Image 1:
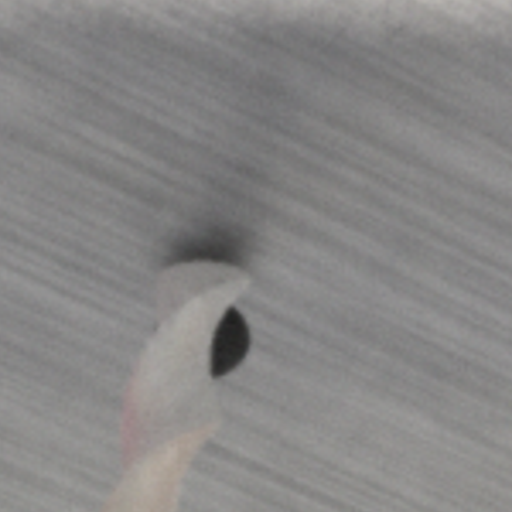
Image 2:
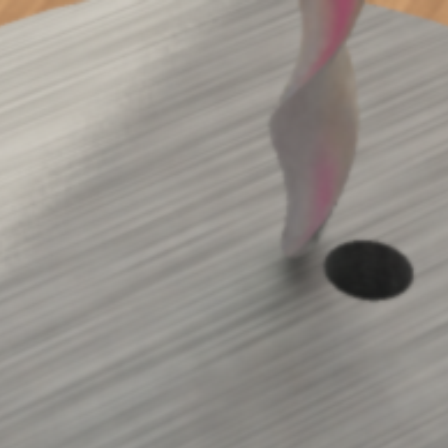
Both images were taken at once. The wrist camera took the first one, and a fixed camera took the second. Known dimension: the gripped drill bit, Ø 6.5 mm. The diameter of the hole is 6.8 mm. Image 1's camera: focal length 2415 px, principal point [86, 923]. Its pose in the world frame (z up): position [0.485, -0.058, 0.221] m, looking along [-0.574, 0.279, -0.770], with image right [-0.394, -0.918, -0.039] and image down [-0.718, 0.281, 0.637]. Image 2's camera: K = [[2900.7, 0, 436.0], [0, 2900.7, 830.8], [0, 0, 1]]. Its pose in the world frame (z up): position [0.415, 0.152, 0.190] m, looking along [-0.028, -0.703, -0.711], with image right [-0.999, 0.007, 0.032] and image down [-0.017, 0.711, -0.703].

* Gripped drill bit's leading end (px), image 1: [203, 280]
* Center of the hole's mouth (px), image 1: [202, 337]
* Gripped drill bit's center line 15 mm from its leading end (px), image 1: [173, 409]
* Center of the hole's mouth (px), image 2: [368, 270]
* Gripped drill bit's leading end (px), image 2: [304, 229]
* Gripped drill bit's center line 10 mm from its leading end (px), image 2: [313, 125]
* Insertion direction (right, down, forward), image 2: [-0.13, 0.61, 0.78]
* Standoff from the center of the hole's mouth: 1.4 mm
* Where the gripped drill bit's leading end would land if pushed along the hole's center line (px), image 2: [302, 243]
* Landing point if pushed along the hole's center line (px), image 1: [204, 268]
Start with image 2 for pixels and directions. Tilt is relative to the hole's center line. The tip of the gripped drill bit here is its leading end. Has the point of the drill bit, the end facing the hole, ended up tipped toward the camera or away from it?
Away from it
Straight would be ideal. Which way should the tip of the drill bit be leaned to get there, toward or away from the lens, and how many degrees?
Toward the lens, 3°
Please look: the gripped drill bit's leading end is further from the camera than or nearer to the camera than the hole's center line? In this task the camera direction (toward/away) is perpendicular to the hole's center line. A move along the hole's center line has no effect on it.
Further
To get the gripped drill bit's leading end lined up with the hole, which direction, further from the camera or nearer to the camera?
Nearer
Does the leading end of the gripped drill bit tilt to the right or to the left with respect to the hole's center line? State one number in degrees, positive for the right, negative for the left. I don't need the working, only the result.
1
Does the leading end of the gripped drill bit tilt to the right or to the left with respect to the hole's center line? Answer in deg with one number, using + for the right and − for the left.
1
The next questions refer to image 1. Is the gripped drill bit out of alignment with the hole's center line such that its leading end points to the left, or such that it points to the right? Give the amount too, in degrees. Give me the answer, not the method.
3° right
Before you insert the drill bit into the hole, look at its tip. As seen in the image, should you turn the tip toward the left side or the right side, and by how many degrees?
The left side, 3 degrees
